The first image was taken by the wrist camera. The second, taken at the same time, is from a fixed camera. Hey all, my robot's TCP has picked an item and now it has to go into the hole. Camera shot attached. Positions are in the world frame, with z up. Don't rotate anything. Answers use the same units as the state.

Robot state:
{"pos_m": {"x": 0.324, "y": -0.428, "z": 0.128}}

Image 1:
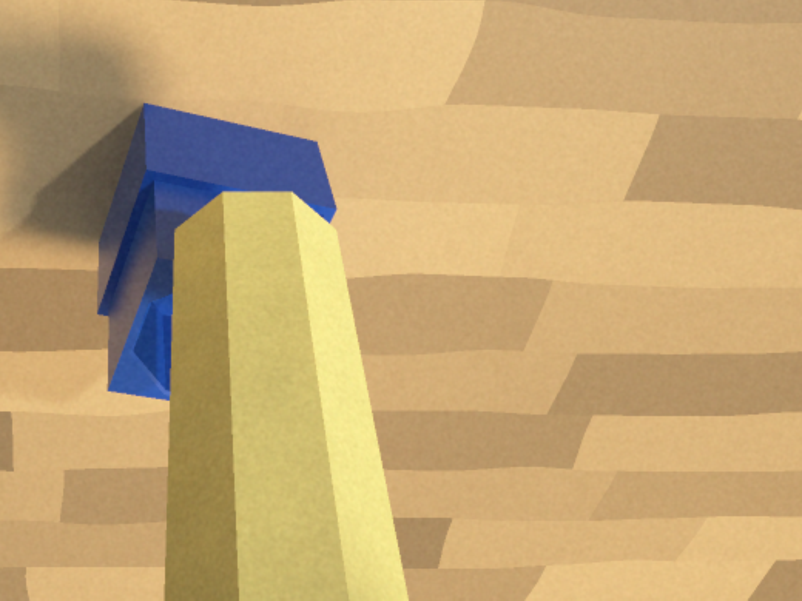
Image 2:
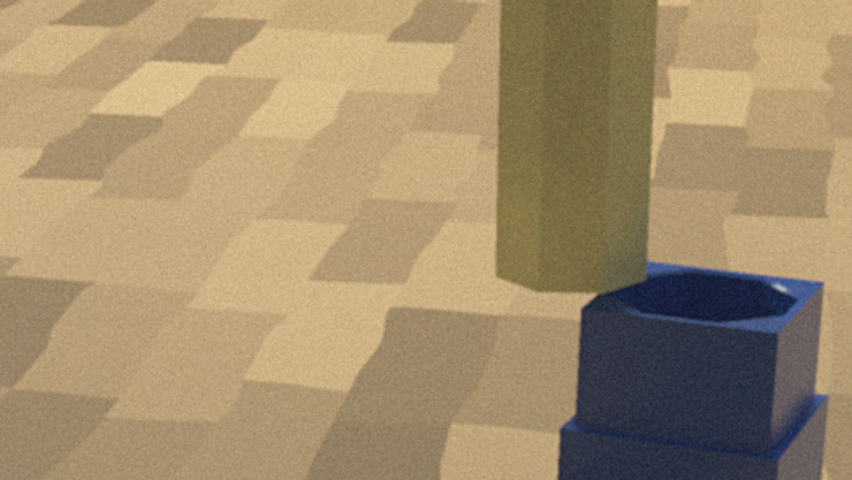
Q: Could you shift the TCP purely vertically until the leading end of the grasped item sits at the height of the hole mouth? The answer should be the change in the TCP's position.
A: {"x": 0.000, "y": 0.000, "z": -0.003}
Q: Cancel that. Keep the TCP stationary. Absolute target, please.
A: {"x": 0.324, "y": -0.428, "z": 0.128}
